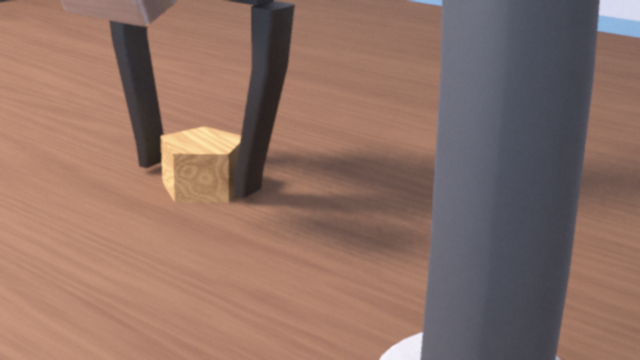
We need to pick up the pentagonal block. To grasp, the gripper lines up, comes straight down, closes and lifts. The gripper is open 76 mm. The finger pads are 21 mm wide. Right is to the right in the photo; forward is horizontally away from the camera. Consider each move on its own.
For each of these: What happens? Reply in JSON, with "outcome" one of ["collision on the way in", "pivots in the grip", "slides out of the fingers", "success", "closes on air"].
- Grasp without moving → {"outcome": "success"}
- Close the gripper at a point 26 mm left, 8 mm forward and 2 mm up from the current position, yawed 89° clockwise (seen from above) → {"outcome": "slides out of the fingers"}
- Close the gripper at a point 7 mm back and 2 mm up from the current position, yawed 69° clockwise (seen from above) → {"outcome": "success"}
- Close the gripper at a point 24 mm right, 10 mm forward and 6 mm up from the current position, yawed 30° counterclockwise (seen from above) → {"outcome": "collision on the way in"}
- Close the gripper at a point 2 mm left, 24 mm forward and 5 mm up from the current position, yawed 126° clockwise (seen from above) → {"outcome": "slides out of the fingers"}
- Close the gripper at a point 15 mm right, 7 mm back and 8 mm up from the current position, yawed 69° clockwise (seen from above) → {"outcome": "success"}
